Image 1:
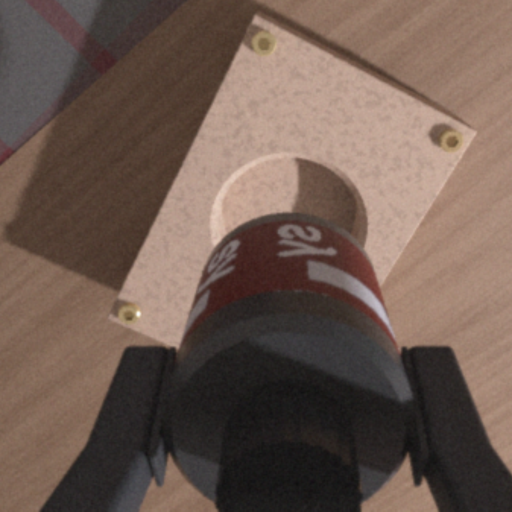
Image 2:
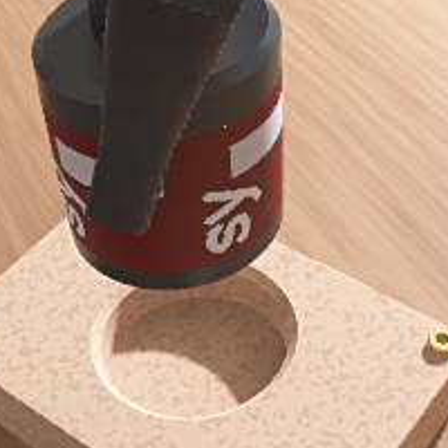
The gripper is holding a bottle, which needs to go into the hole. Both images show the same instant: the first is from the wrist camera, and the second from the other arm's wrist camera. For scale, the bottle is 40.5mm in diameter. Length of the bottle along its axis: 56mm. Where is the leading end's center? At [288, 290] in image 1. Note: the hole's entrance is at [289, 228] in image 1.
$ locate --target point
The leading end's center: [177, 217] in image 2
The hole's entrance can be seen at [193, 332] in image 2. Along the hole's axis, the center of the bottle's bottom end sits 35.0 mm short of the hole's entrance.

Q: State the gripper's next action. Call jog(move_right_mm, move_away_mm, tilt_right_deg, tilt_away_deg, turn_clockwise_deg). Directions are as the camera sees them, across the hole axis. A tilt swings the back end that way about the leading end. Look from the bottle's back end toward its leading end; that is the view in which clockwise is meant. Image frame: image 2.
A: jog(0.0, 0.2, 0, 0, 0)
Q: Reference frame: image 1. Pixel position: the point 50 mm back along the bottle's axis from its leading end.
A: [288, 467]
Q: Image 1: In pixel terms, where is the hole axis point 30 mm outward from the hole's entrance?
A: [289, 279]
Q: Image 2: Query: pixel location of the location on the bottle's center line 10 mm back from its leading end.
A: [172, 177]
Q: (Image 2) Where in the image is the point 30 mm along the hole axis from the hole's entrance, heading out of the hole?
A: [179, 234]
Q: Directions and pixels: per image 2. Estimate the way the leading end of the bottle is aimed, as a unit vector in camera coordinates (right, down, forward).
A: [-0.05, 0.63, 0.77]
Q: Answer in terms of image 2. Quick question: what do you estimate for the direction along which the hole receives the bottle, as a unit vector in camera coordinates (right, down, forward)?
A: [-0.05, 0.63, 0.77]
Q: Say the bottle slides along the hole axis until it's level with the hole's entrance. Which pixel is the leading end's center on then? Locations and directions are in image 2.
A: [193, 333]
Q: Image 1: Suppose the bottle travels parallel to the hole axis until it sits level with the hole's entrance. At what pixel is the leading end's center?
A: [288, 228]
